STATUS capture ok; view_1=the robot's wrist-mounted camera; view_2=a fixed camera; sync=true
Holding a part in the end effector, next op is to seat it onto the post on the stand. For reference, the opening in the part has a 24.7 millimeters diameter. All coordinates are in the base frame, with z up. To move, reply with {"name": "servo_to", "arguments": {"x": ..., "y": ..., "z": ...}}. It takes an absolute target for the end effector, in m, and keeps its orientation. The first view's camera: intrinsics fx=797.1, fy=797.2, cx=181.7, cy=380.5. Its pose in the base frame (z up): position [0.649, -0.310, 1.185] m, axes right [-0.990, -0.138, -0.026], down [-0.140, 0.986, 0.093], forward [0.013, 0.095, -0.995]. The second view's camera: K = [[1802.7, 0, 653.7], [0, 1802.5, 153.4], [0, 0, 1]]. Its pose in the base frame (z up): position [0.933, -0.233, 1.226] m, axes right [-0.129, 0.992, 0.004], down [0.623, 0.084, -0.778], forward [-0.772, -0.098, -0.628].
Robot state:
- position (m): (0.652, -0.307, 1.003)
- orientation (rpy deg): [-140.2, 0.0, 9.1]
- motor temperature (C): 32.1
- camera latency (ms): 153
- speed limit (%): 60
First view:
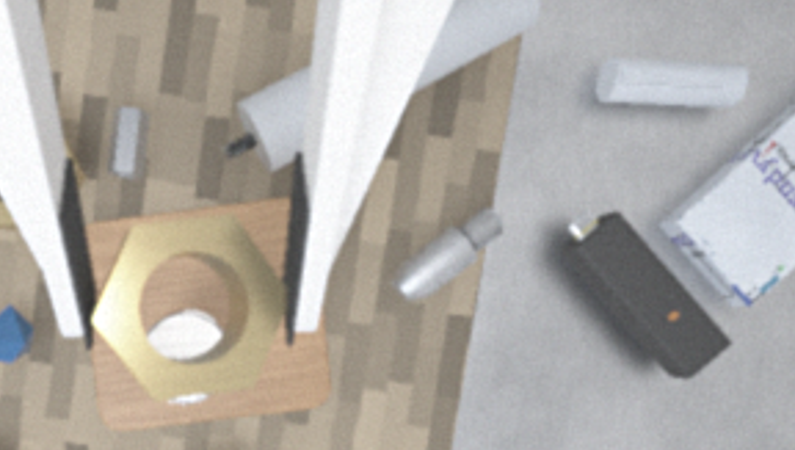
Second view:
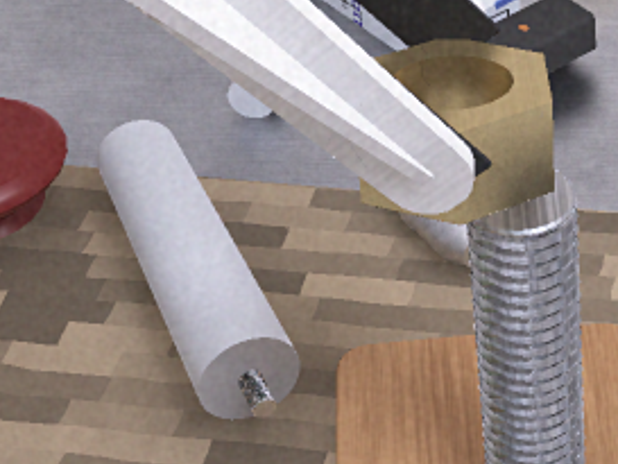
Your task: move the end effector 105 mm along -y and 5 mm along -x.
{"name": "servo_to", "arguments": {"x": 0.647, "y": -0.412, "z": 1.003}}

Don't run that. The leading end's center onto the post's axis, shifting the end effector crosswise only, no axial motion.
{"name": "servo_to", "arguments": {"x": 0.649, "y": -0.294, "z": 1.003}}

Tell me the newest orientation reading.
[-140.2, 0.0, 9.1]
